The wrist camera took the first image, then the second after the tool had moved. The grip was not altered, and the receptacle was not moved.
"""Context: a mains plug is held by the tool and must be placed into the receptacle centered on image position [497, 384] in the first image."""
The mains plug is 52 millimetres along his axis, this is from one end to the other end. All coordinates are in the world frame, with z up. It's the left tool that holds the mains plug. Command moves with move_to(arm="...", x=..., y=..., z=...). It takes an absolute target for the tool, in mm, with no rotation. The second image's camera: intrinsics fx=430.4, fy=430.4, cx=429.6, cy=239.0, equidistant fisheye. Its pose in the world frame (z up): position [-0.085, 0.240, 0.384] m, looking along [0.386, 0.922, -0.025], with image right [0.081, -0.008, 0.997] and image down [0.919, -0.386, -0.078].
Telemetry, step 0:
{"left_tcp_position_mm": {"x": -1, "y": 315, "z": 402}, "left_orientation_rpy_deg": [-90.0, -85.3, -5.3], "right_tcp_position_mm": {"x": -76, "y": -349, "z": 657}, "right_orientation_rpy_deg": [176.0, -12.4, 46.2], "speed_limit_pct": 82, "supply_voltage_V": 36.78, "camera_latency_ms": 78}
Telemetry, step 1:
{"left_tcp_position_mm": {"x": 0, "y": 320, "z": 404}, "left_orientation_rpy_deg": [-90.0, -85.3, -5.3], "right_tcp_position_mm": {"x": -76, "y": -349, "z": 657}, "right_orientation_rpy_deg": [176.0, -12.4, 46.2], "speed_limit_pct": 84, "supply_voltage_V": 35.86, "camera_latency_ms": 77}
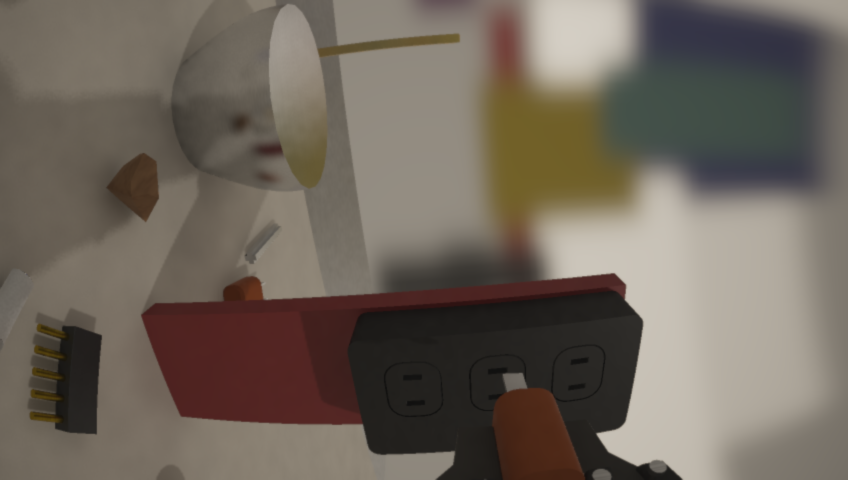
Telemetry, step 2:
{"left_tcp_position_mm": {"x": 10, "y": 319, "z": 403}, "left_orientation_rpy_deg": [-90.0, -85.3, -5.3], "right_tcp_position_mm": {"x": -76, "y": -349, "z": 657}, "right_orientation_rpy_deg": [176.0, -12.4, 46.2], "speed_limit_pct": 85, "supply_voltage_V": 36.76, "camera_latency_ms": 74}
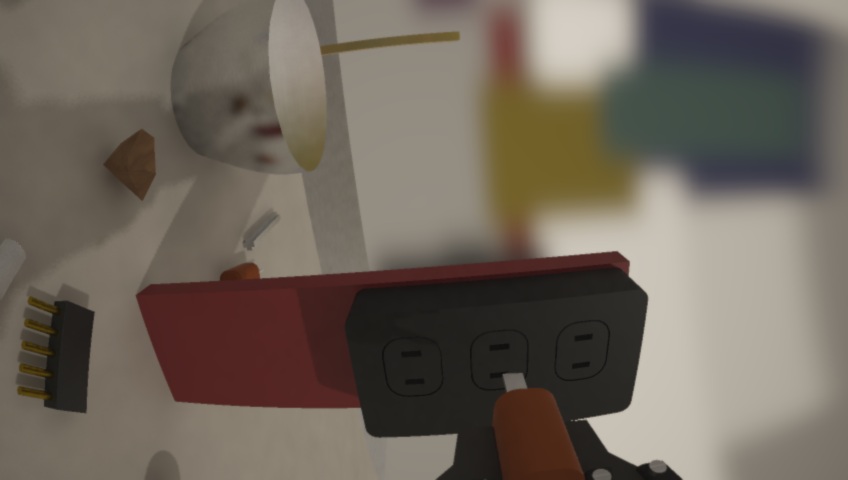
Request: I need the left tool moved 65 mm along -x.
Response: move_to(arm="left", x=-55, y=319, z=403)

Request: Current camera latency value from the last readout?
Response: 74 ms
